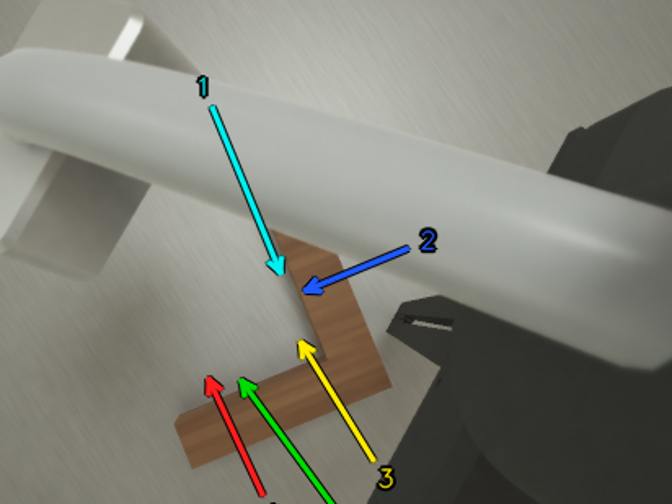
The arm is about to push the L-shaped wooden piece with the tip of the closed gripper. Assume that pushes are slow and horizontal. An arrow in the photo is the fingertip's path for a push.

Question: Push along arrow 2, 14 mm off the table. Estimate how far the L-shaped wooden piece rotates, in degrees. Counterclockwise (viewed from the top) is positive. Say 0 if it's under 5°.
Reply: 12
